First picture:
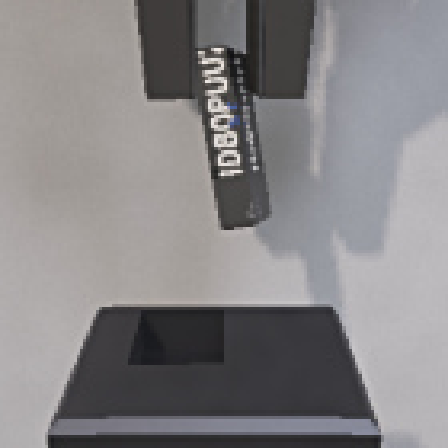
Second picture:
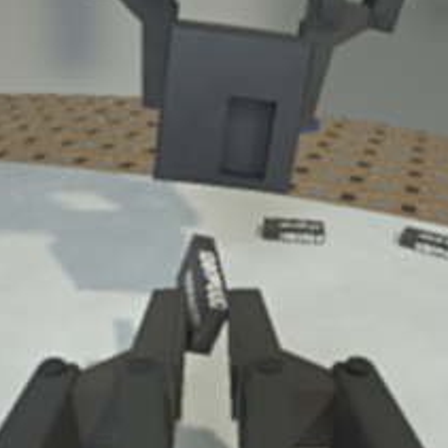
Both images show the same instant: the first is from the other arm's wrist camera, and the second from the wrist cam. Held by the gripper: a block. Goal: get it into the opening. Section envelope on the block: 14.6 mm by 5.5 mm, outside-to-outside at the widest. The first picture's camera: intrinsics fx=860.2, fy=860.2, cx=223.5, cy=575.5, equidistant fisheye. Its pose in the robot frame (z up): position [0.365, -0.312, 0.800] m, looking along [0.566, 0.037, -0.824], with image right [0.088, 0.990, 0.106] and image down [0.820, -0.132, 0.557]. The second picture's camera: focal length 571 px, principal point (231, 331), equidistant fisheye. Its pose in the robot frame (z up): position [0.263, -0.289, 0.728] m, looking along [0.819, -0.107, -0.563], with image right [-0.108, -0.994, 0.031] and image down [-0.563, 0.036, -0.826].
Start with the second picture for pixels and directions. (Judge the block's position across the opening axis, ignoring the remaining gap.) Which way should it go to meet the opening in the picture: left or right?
Right
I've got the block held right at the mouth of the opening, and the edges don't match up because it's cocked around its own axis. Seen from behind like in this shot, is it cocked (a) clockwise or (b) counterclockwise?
a
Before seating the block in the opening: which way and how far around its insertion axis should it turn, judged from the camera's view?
counterclockwise 12.2°
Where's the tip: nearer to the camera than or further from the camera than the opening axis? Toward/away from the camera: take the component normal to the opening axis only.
further
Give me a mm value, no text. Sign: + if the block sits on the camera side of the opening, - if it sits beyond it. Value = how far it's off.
-28.8
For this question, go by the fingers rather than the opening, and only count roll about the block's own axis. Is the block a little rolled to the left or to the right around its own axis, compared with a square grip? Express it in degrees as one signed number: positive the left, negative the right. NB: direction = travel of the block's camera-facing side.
-19.7
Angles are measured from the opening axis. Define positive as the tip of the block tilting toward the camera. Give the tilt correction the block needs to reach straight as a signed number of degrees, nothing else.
-9.6
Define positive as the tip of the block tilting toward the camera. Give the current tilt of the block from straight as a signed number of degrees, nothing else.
9.6
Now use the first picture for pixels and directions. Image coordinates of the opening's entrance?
(179, 334)
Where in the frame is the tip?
(247, 224)
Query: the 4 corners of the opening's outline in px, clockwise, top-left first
(141, 310), (224, 310), (224, 363), (127, 364)
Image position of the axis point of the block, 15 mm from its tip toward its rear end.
(232, 134)
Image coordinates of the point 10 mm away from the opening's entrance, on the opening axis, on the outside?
(178, 262)
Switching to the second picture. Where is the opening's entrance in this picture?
(247, 138)
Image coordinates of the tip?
(194, 257)
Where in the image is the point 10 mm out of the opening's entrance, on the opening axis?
(249, 148)
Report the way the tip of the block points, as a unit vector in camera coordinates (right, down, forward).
[-0.16, -0.66, 0.73]
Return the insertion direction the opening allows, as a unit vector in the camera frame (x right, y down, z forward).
[-0.02, -0.54, 0.84]
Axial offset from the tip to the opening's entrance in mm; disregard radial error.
8.2 mm
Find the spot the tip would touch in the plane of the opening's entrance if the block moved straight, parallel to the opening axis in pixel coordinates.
(195, 244)
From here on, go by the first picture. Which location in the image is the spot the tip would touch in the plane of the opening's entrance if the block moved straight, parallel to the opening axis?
(246, 272)
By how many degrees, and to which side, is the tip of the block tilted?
9.0° to the right
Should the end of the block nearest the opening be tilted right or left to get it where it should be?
left
